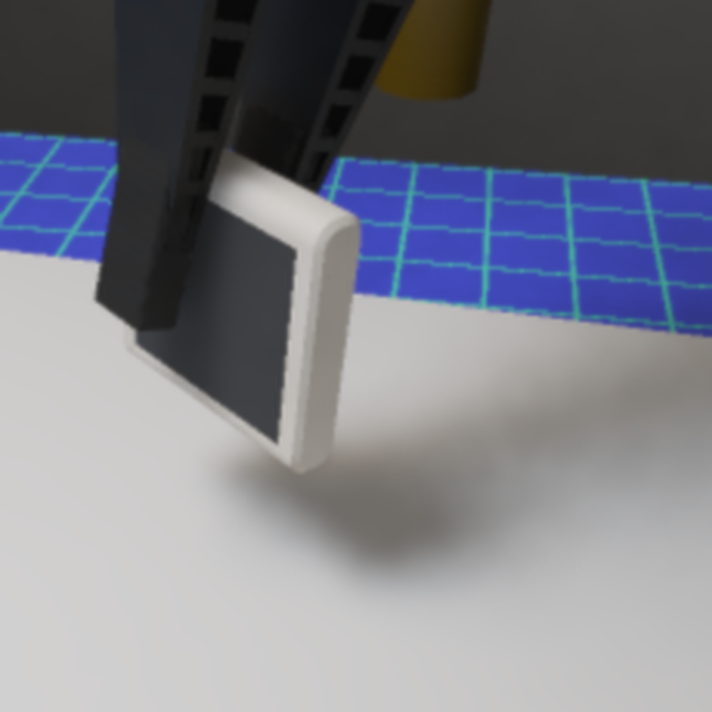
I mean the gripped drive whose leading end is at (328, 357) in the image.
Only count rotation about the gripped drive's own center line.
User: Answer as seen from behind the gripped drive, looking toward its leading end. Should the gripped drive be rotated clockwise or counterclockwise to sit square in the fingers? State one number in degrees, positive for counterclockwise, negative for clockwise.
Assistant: +14
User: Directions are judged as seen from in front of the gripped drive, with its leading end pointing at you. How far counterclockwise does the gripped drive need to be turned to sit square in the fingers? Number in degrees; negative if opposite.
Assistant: -14
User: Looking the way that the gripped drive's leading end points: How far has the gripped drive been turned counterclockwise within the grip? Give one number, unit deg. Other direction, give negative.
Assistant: -14
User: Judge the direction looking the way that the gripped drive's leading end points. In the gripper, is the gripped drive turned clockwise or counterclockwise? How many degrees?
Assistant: Clockwise, 14°
